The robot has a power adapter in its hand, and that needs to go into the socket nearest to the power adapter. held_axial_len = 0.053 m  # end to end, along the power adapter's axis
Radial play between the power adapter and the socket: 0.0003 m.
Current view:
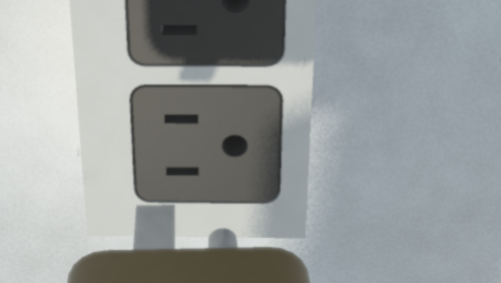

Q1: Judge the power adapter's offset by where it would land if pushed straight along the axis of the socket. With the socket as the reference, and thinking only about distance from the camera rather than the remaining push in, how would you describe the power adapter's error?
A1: Closer to the camera than the target
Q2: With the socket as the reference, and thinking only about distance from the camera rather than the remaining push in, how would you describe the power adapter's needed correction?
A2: Further from the camera
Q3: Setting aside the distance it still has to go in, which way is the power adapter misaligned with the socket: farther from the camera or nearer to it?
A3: Nearer
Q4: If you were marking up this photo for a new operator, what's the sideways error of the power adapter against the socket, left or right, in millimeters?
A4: Left, 2.8 mm
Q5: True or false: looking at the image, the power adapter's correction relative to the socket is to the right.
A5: True
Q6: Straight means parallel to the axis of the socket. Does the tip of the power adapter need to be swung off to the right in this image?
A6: Yes.
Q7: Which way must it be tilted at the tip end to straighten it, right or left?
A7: right
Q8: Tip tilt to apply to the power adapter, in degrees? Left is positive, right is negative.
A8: -2.8°
